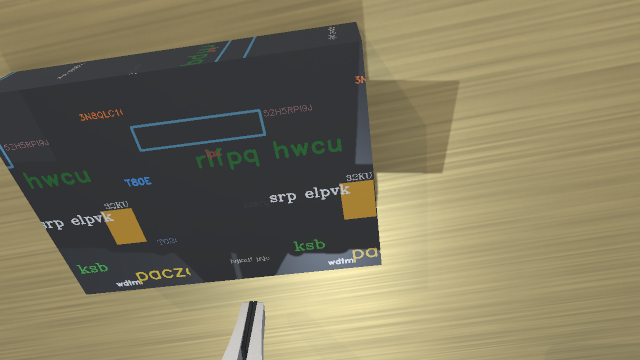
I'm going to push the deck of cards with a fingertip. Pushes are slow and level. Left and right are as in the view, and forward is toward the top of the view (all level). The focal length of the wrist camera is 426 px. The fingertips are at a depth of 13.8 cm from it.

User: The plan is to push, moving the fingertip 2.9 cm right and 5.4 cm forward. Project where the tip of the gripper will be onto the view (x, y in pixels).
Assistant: (351, 163)

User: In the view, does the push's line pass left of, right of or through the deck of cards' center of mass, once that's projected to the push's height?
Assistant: Right of it

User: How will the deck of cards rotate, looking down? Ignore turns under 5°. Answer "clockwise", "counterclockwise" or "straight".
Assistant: counterclockwise
